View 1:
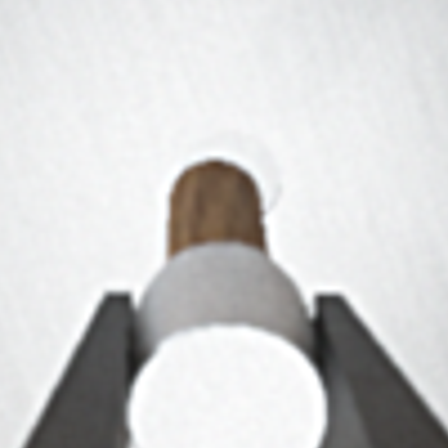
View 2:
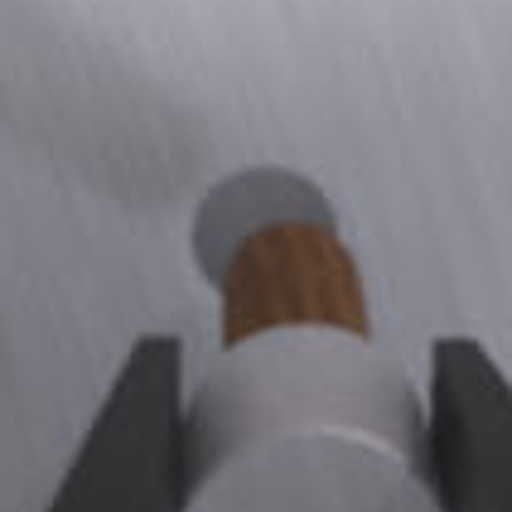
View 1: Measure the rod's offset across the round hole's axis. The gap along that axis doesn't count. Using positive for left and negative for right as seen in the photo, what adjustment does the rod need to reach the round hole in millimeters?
-3 mm
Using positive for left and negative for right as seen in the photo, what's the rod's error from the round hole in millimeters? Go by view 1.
+3 mm
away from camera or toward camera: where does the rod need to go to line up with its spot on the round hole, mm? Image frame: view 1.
away from camera, 1 mm
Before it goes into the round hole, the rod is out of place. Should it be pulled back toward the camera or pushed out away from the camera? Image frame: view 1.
Pushed out
